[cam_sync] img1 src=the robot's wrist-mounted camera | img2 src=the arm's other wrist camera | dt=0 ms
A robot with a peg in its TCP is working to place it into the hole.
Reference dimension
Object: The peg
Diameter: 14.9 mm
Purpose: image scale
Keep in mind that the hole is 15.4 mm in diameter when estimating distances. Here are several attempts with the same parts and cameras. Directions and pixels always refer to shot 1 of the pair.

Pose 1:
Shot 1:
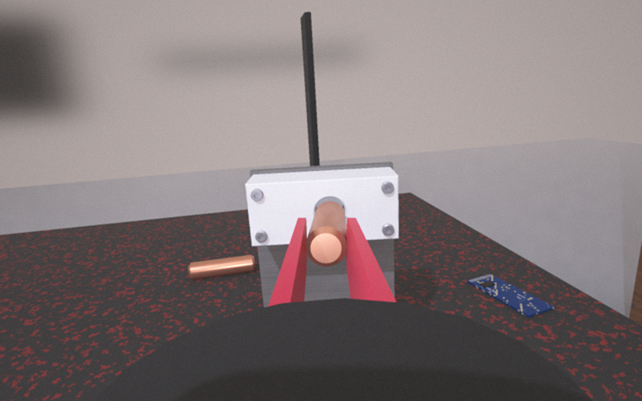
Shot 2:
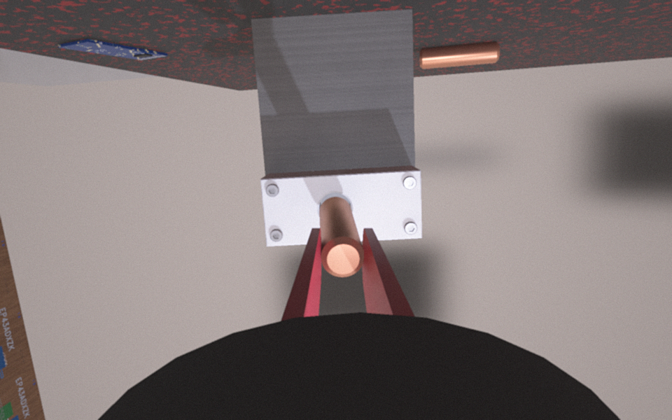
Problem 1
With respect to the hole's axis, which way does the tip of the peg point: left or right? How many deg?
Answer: right, 3°
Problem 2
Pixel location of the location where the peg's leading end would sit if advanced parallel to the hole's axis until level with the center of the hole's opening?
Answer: (330, 212)

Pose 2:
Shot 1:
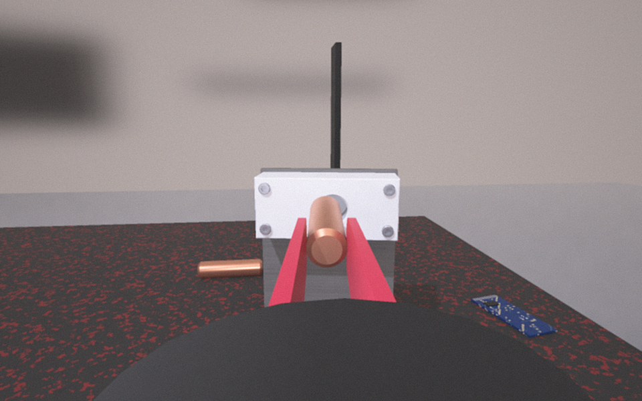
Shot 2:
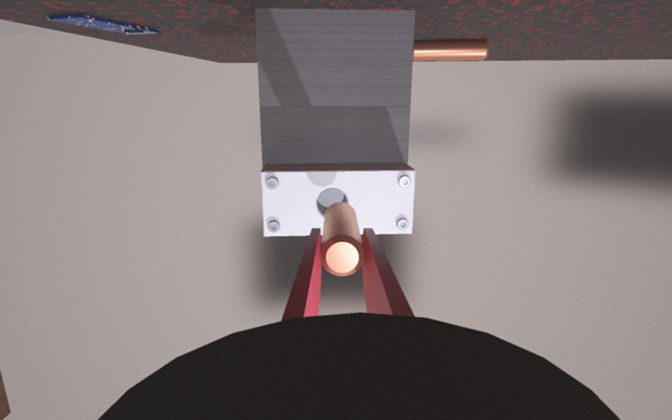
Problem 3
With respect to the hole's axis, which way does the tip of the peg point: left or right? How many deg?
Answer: left, 4°
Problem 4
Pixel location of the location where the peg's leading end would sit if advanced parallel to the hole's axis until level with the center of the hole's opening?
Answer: (326, 204)

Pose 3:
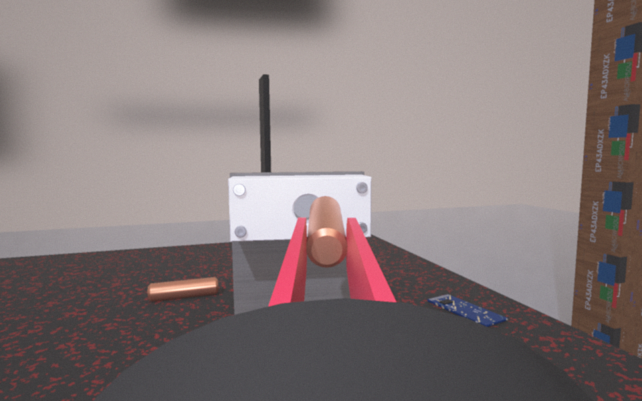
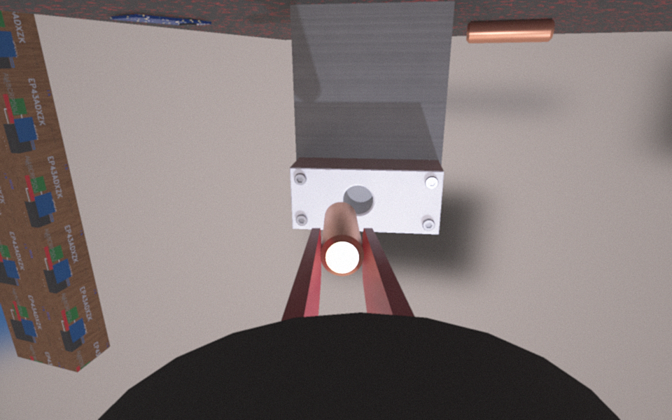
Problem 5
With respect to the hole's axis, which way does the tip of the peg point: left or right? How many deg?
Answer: right, 7°
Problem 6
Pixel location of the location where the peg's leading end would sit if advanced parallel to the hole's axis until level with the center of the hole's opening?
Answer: (320, 205)

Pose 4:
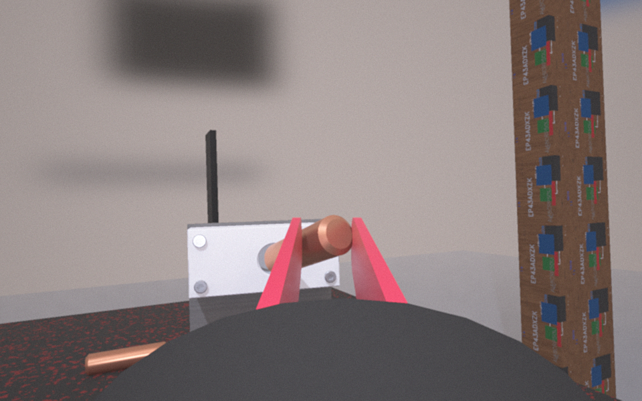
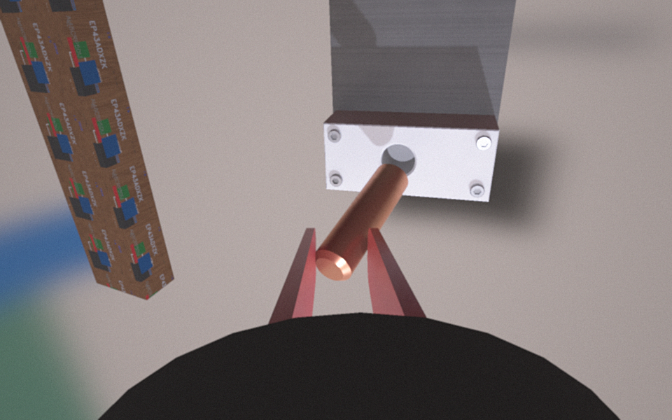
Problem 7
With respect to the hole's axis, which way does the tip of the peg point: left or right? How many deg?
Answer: left, 15°
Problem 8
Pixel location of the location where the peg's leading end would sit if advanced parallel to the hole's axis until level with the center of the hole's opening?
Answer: (273, 256)

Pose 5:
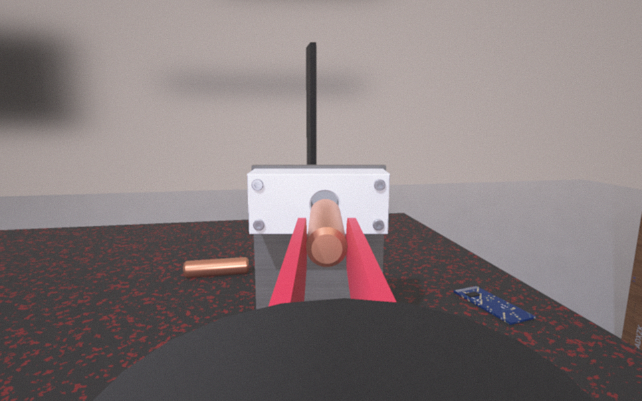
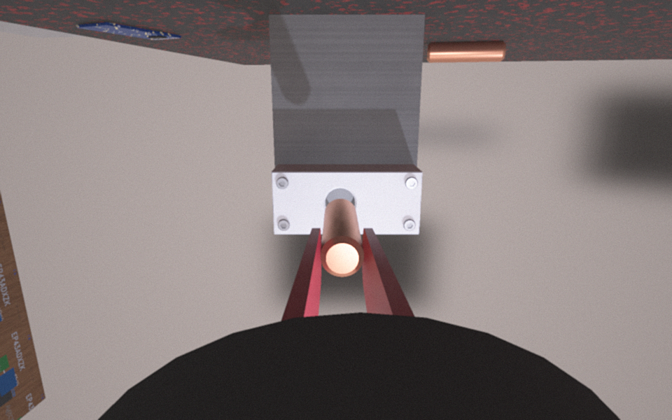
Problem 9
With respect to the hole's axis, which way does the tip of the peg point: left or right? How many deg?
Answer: 0°
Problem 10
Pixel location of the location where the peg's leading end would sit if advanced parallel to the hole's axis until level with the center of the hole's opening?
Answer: (324, 205)
